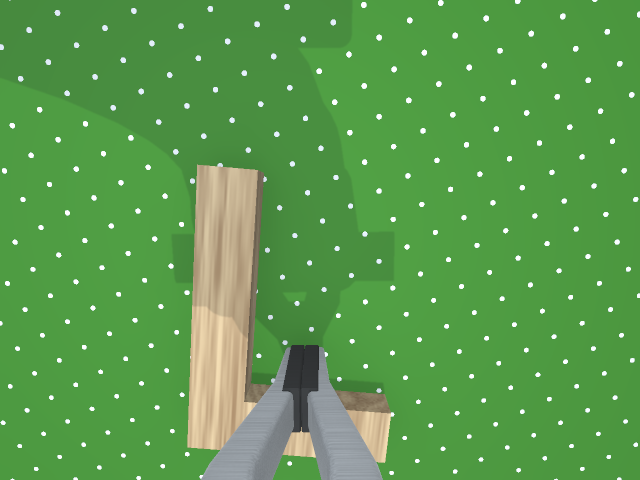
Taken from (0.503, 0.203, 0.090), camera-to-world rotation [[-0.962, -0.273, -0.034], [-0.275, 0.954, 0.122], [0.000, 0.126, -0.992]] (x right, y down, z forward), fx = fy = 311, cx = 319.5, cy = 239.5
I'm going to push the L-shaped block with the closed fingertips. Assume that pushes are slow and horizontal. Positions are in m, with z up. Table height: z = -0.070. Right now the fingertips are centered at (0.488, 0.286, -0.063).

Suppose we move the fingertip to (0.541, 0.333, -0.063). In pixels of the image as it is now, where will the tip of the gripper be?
(186, 415)

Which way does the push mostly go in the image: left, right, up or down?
left

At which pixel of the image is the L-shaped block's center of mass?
(257, 350)

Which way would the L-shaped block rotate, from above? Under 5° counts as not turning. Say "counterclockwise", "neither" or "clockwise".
clockwise
